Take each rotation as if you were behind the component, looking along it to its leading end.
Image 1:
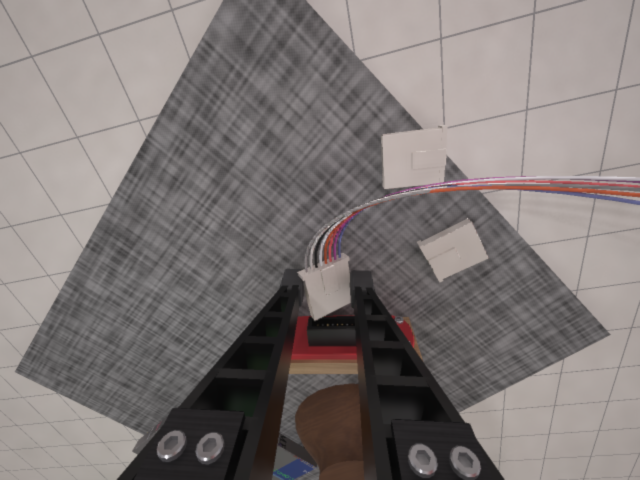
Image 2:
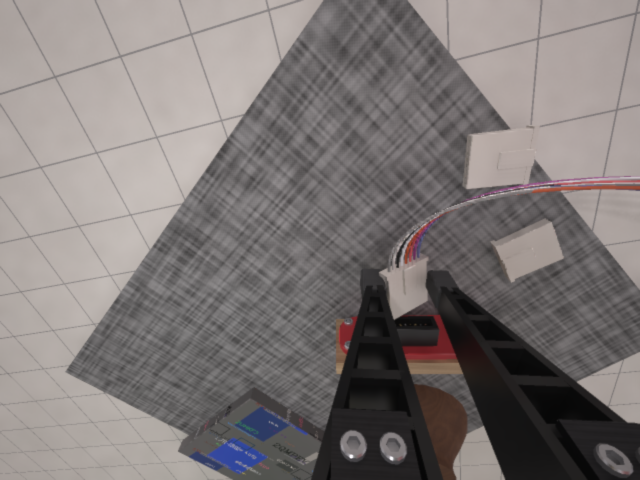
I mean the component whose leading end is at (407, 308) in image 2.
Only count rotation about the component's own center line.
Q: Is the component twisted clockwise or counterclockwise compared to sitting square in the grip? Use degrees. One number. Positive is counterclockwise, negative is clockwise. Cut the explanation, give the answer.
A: 31
